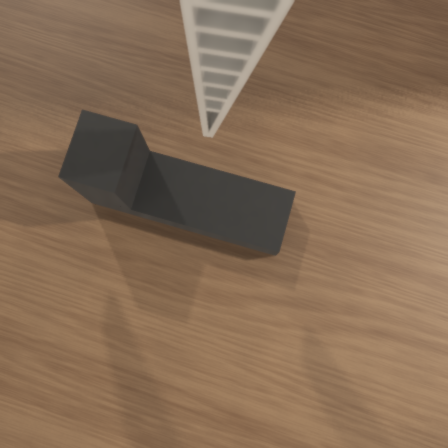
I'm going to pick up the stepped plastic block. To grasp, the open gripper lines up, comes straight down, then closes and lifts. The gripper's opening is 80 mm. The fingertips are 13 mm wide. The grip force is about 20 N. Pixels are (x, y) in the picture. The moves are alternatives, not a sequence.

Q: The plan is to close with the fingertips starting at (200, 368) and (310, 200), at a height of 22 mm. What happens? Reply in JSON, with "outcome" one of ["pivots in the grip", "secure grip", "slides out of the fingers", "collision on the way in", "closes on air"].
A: {"outcome": "closes on air"}

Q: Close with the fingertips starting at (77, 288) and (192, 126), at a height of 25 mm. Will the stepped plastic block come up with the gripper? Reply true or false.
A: false
